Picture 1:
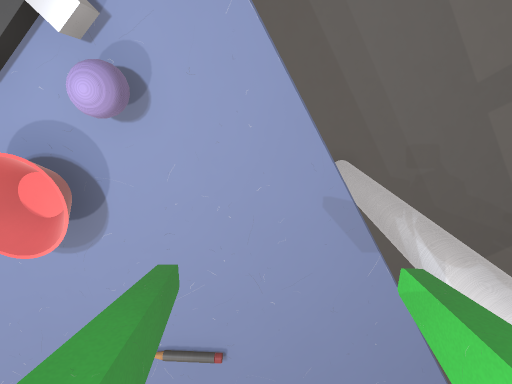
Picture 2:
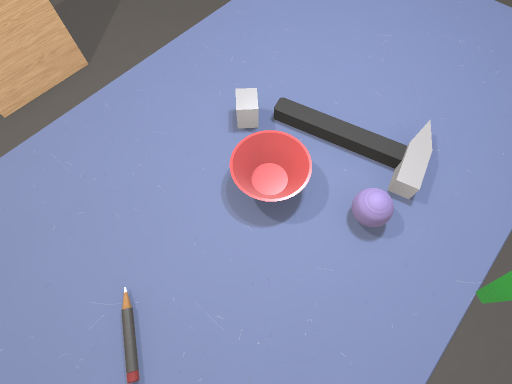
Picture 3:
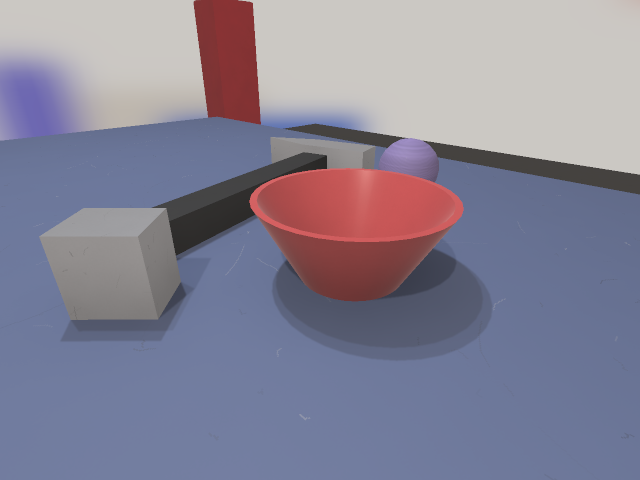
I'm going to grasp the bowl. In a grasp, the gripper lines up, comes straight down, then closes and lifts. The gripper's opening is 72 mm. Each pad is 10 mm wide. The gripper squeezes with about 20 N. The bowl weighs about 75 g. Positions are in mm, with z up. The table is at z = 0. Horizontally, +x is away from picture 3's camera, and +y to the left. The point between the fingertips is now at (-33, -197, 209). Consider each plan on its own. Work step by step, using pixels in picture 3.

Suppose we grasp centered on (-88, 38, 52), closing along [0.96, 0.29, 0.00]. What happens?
Open fingertips: (305, 146) and (340, 174)
Their height above the table: 52 mm
Way in: clear.
Between the pads: nothing. They close 8 mm short of it.
Answer: The fingers miss it, and close on air.

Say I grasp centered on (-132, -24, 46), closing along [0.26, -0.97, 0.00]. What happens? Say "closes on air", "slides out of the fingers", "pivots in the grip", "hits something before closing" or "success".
Open fingertips: (376, 196) and (503, 184)
Their height above the table: 46 mm
Way in: clear.
Between the pads: nothing. They close 2 mm short of it.
Answer: closes on air
